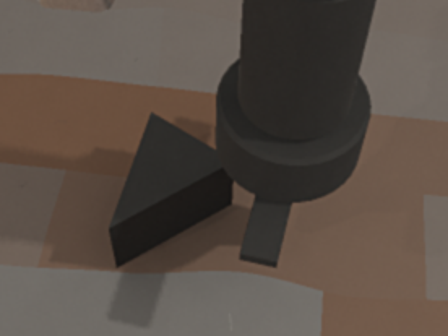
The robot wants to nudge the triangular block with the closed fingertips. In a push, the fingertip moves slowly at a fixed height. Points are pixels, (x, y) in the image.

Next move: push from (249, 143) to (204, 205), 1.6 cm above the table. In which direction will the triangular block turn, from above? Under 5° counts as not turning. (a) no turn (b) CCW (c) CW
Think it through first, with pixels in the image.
In the image, it goes mostly down.
The center of mass is at (167, 187).
The push's line passes right of the center of mass.
Pushing down, right of the center of mass, turns it clockwise.
Answer: c
